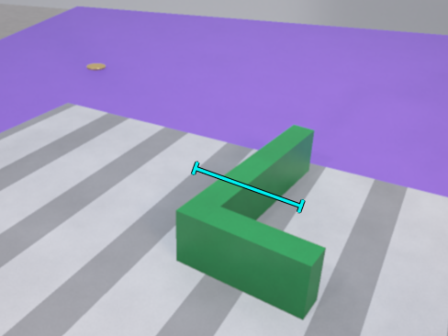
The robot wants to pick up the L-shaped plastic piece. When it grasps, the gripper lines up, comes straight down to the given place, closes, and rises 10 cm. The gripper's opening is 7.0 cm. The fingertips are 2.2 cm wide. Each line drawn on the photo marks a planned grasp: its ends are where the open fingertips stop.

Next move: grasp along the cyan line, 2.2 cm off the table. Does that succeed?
Yes
